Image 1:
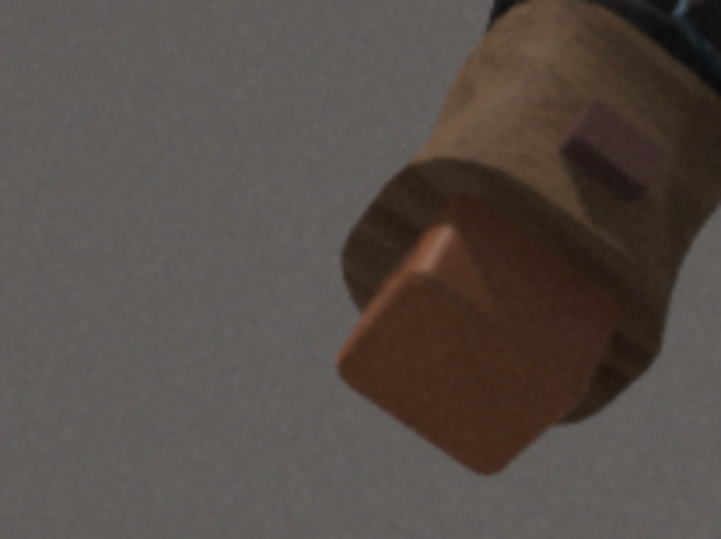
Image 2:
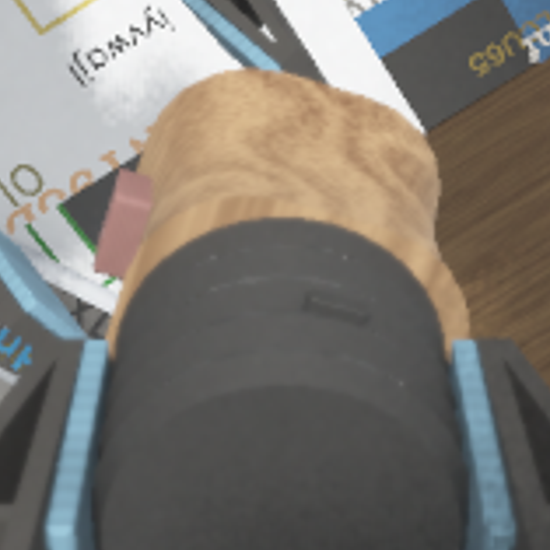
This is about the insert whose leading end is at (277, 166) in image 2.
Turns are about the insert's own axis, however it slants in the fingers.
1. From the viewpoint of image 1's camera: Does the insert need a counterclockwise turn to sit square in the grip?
no
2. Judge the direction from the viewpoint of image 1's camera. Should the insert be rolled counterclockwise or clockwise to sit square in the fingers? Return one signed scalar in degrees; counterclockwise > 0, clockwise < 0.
-17.4
